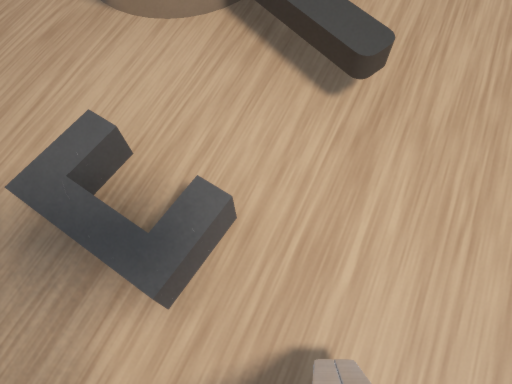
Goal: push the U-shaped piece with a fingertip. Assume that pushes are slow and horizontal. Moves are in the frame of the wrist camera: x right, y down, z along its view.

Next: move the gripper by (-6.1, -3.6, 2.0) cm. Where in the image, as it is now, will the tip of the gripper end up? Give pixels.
(168, 253)

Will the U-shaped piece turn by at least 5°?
No.
